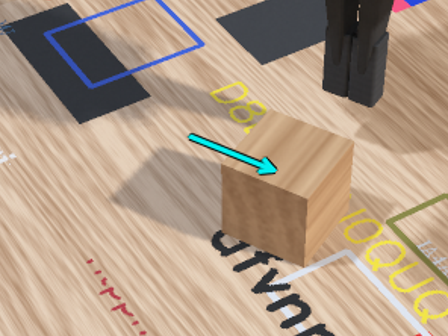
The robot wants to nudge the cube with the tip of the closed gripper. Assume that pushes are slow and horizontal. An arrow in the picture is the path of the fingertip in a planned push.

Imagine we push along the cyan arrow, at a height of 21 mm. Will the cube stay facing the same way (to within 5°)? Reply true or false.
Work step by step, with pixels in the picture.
The push goes from (190, 136) to (273, 170).
In the picture, it goes mostly right.
The center of mass is at (286, 187). Projected to the push's height, it's at (287, 175).
The push's line passes through the center of mass.
Pushing right, through the center of mass, slides it with almost no turn.
Answer: true
